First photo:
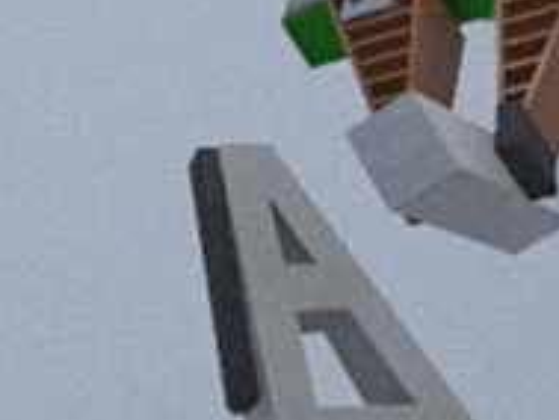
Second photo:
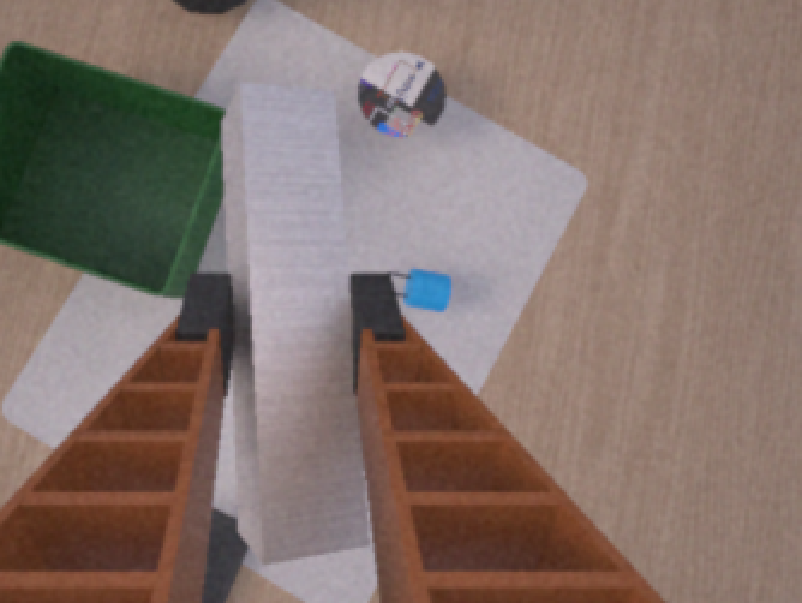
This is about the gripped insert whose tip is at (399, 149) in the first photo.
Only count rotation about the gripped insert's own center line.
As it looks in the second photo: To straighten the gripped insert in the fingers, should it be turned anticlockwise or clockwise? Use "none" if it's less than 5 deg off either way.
anticlockwise
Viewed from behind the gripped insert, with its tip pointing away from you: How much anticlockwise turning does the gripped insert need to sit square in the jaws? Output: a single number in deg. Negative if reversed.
18
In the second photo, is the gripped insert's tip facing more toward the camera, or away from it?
away
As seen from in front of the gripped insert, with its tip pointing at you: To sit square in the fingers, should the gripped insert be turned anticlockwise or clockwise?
clockwise
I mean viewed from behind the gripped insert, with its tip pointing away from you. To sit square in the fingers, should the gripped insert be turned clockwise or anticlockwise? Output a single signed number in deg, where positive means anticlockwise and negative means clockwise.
18
